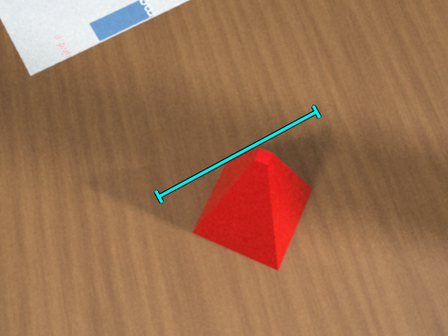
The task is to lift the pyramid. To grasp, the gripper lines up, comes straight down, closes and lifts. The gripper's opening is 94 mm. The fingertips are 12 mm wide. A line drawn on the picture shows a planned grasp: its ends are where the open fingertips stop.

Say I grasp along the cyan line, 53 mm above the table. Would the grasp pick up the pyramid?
No
